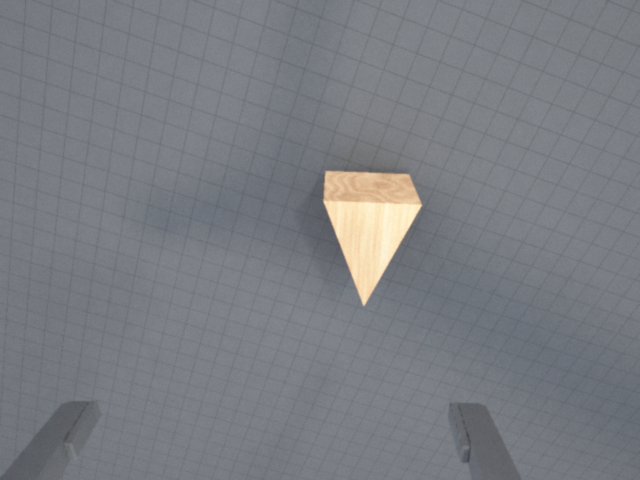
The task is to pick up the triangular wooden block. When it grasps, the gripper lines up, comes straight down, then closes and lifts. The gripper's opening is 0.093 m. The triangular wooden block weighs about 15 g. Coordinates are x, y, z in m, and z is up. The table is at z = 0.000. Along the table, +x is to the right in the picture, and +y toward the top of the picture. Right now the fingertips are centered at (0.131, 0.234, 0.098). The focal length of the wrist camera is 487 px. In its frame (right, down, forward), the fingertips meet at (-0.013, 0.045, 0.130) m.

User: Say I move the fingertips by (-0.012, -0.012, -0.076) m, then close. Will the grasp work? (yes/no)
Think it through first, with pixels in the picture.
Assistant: Open fingertips: (155, 292) and (376, 292)
Their height above the table: 0.021 m
Way in: clear.
The fingers overlap it by 0.012 m from their tips.
They only catch its edge, so the first finger pushes it aside.
Answer: no
